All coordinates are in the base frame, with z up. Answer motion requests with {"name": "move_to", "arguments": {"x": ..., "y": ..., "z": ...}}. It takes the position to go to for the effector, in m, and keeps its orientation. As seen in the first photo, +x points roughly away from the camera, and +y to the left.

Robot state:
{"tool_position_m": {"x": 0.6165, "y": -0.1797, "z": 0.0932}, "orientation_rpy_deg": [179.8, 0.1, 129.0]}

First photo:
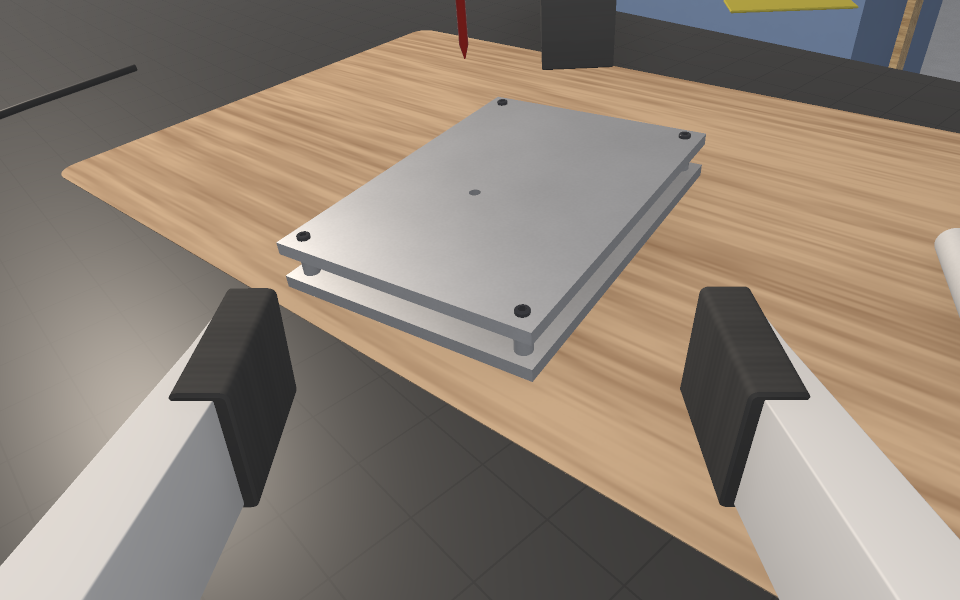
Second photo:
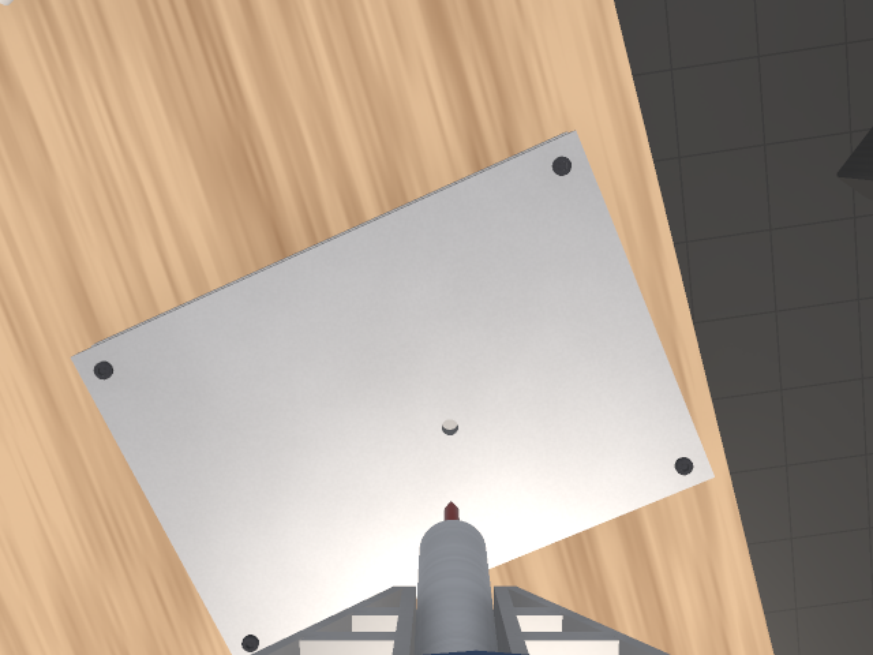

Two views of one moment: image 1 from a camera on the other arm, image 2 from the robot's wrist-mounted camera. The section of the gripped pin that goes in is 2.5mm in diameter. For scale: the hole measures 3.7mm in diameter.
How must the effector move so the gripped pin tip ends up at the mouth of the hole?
{"name": "move_to", "arguments": {"x": 0.6161, "y": -0.1796, "z": 0.0526}}

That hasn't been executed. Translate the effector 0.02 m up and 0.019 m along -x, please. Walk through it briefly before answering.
Now at {"x": 0.6165, "y": -0.1797, "z": 0.0932}
Move by {"x": -0.0190, "y": 0.0000, "z": 0.0200}
x: 0.6165 - 0.0190 = 0.5975
y: -0.1797 + 0.0000 = -0.1797
z: 0.0932 + 0.0200 = 0.1132
=> {"name": "move_to", "arguments": {"x": 0.5975, "y": -0.1797, "z": 0.1132}}
